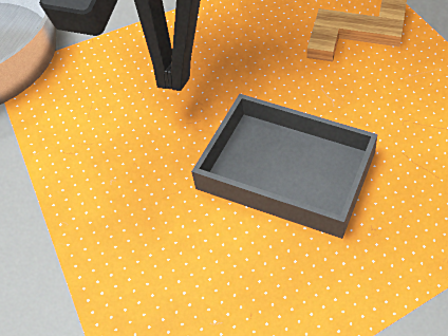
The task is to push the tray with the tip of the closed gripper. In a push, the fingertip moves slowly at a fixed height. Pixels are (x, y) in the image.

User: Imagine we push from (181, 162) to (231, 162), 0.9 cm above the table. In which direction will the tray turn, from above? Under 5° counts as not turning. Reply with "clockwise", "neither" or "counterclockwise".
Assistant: neither
